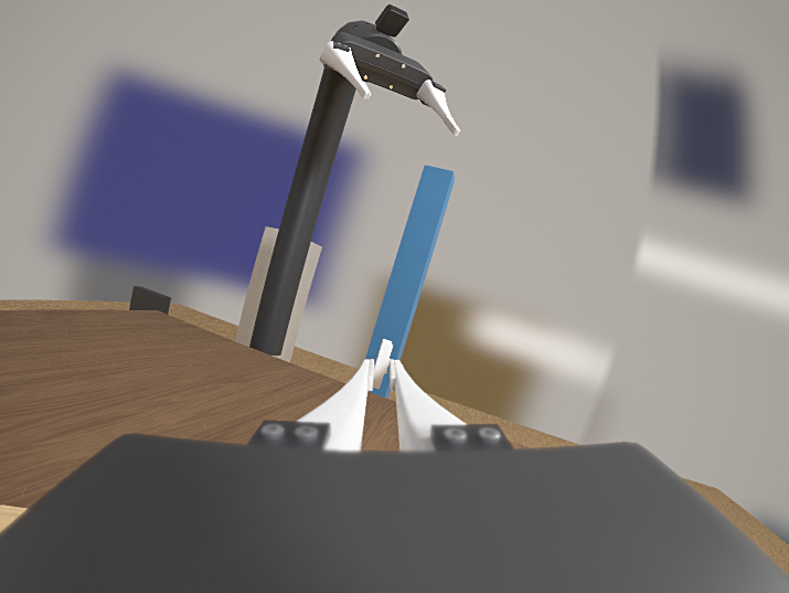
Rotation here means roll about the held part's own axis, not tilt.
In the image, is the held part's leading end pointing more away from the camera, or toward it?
away
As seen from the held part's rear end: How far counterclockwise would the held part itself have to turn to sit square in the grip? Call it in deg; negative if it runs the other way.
+16
